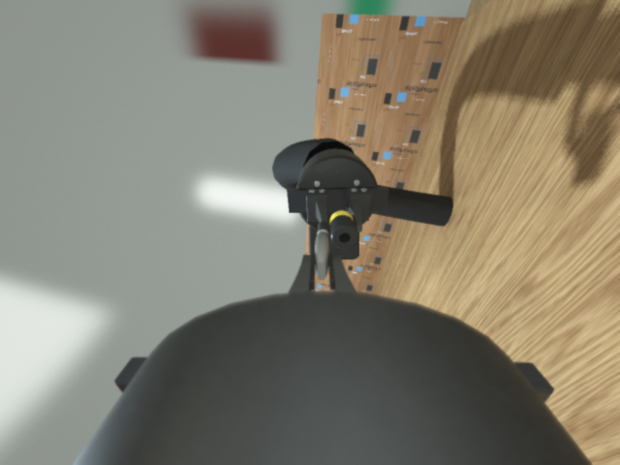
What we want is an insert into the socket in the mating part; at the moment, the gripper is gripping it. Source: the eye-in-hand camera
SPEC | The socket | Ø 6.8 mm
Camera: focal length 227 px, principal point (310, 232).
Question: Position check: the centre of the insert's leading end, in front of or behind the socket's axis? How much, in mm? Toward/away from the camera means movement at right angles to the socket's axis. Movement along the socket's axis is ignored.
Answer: In front, 11.5 mm

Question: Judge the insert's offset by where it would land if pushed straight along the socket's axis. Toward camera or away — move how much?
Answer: 11.5 mm away from the camera.
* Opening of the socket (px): (344, 237)
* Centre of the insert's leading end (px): (323, 225)
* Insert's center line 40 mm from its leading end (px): (321, 269)
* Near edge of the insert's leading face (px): (322, 220)
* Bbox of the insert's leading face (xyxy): [318, 220, 328, 230]
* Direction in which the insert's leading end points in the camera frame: [0.07, -0.49, 0.87]
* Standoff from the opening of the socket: 3.0 mm
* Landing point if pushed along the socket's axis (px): (323, 223)
